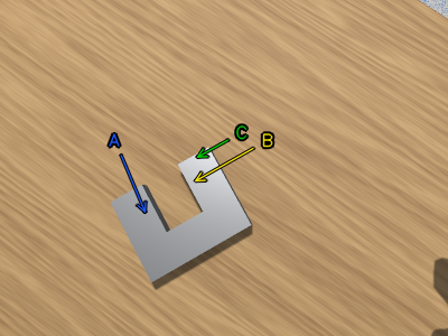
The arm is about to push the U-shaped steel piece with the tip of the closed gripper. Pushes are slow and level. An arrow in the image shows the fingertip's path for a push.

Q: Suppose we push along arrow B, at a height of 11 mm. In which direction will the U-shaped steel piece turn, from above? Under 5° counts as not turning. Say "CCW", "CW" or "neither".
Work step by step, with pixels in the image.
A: The push goes from (253, 148) to (195, 180).
In the image, it goes mostly left.
The center of mass is at (184, 217).
The push's line passes above the center of mass.
Pushing left, above the center of mass, turns it counterclockwise.
Answer: CCW
